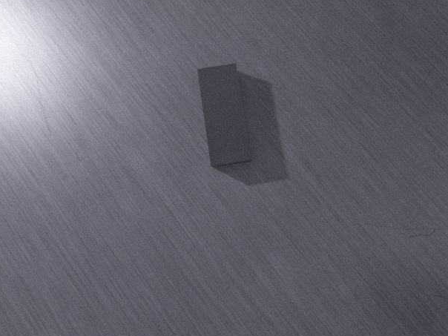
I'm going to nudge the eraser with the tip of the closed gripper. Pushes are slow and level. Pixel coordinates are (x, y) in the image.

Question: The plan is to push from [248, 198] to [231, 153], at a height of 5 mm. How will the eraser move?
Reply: It slides along with almost no turn.
